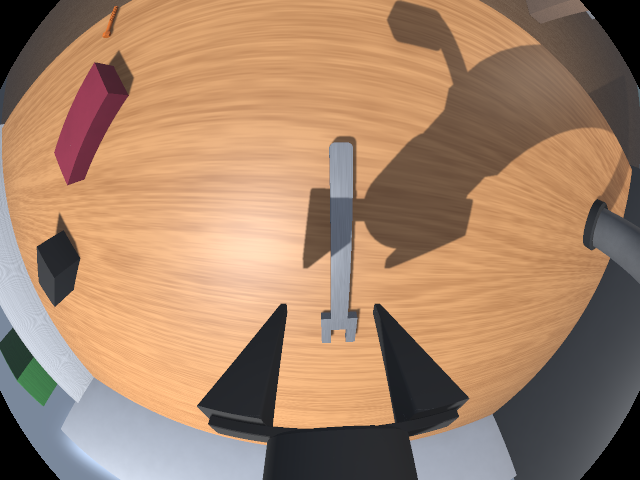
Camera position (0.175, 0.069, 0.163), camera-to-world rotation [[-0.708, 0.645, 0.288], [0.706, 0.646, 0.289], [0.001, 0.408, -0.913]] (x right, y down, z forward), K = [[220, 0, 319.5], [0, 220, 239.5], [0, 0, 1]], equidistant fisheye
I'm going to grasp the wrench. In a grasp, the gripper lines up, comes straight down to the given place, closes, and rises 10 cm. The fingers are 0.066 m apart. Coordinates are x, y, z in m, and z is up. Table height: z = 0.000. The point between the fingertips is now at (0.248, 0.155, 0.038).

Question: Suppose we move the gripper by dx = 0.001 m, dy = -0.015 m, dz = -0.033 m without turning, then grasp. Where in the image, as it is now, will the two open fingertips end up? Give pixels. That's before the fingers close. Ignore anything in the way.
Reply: (278, 273) and (355, 274)

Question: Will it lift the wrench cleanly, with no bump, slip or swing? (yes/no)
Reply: yes

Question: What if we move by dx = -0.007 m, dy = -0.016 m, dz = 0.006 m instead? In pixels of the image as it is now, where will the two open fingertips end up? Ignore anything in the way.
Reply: (274, 295) and (369, 296)

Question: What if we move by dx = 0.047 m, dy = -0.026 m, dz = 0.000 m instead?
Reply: (228, 317) and (306, 323)

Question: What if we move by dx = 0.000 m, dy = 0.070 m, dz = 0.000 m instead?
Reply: (347, 347) and (415, 342)

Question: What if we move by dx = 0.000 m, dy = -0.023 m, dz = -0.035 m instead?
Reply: (272, 265) and (349, 266)

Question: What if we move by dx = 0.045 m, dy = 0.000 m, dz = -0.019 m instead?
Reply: (258, 318) and (330, 320)

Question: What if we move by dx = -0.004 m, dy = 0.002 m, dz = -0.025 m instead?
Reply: (295, 286) and (372, 287)
